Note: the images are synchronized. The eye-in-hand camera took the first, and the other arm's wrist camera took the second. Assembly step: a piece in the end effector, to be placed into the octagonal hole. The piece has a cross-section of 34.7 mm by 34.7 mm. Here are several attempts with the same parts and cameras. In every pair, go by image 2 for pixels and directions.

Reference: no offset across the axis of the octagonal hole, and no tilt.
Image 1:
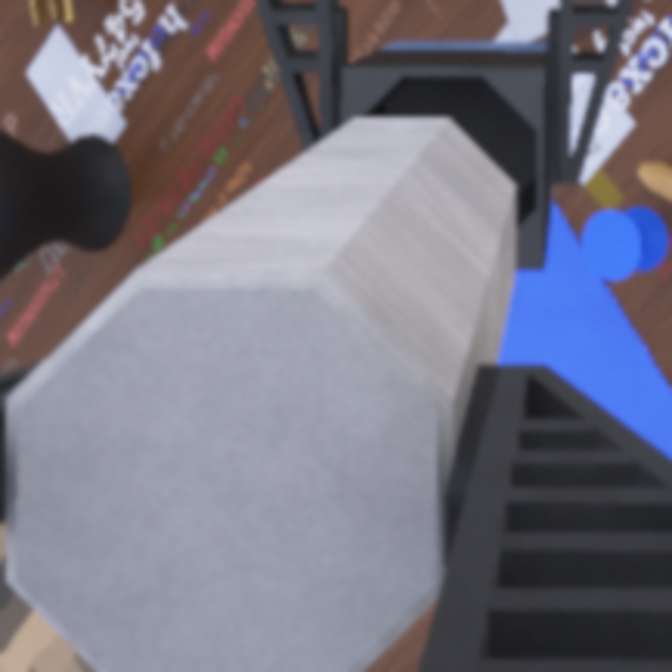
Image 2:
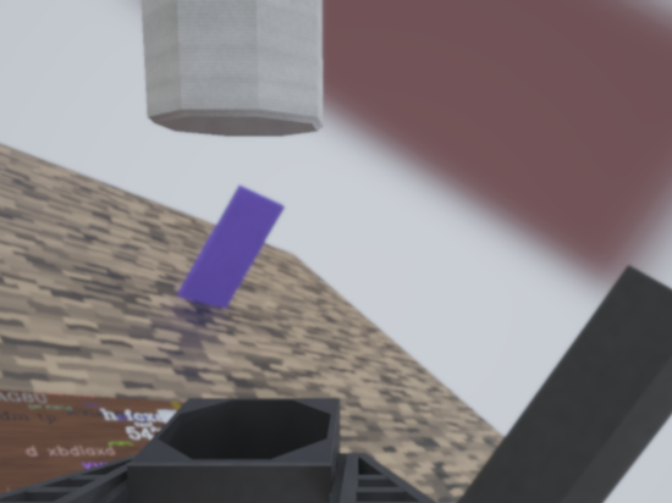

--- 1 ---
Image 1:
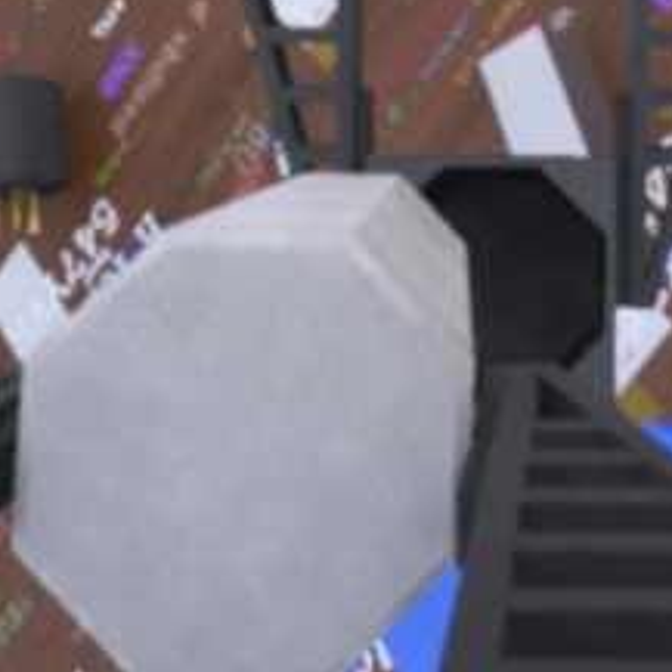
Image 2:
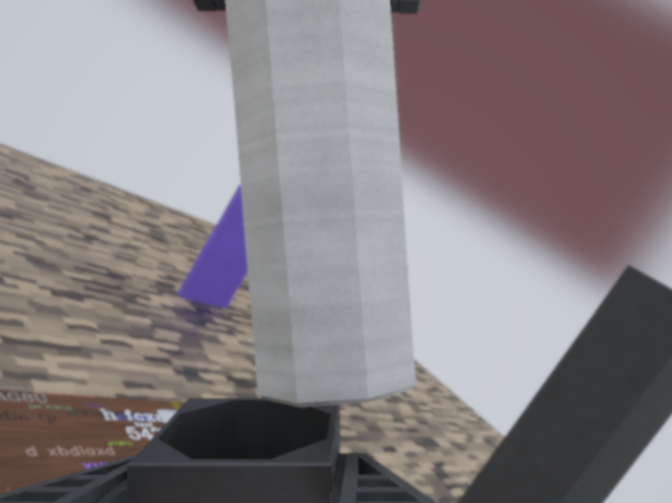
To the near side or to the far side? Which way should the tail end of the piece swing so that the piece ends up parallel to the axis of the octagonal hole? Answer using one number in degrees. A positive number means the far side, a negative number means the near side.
-6
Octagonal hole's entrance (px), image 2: (249, 425)
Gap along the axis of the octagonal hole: 8.9 mm

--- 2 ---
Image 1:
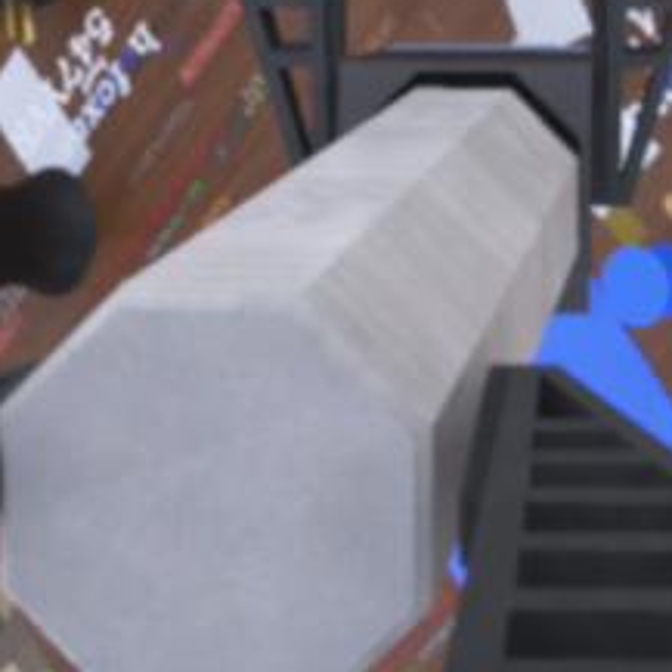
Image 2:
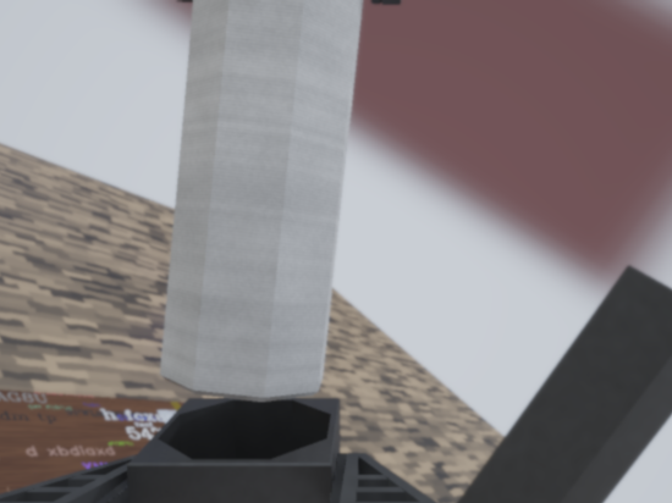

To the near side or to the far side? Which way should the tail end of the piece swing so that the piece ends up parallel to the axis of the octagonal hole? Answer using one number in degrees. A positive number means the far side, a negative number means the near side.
-3
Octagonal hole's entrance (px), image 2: (249, 425)
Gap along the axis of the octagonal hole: 10.4 mm
